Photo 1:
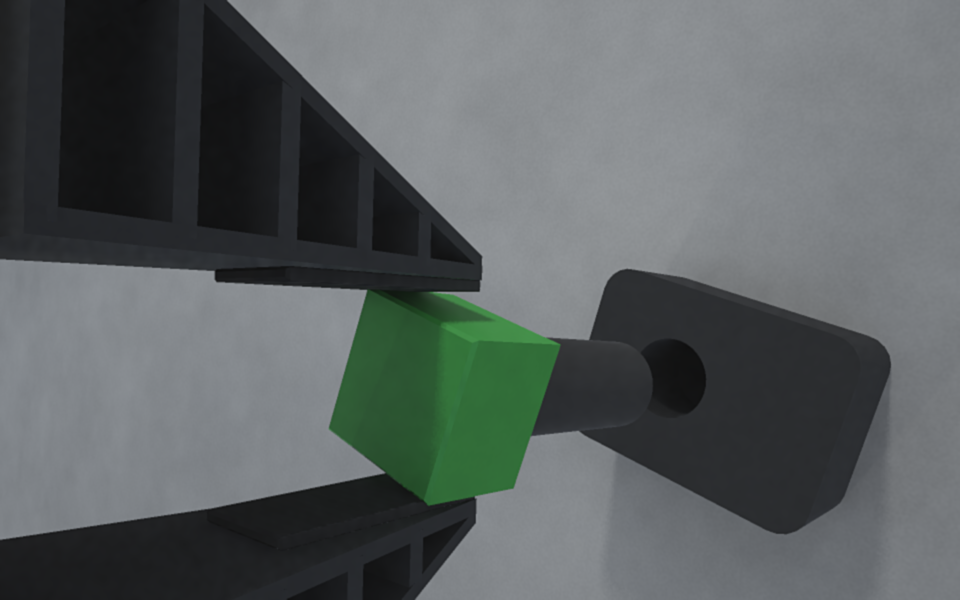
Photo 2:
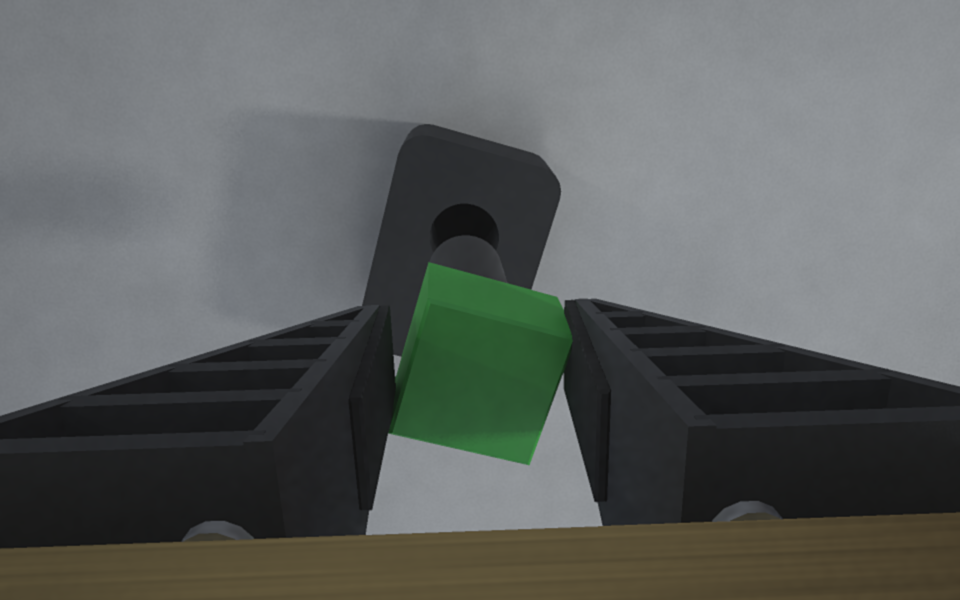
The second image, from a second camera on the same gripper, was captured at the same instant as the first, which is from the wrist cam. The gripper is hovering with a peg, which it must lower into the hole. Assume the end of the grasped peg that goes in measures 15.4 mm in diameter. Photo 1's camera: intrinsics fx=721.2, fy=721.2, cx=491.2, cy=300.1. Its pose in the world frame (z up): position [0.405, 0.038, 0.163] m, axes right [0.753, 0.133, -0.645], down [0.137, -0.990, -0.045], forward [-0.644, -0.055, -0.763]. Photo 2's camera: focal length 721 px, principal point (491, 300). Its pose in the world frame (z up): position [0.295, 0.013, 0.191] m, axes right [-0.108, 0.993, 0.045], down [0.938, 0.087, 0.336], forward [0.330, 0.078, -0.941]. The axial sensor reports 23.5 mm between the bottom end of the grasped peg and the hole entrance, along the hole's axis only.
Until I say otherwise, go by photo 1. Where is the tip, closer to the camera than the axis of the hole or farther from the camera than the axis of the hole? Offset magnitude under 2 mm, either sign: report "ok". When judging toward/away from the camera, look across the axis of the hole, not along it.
ok
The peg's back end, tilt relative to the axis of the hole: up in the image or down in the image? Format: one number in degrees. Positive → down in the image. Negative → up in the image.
-2
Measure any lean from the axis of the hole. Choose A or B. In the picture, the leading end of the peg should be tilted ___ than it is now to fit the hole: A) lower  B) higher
B
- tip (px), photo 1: (614, 383)
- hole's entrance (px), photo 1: (668, 378)
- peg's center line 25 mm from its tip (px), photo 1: (532, 385)
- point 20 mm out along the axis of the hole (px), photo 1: (619, 382)
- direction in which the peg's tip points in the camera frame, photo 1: [0.64, 0.08, 0.76]
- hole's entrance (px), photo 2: (464, 237)
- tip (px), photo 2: (465, 271)
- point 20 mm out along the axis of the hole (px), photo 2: (465, 261)
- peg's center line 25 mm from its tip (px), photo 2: (471, 313)
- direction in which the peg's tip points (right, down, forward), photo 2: [-0.08, -0.33, 0.94]
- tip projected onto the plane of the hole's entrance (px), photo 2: (464, 241)
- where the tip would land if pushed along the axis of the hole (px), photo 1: (672, 378)
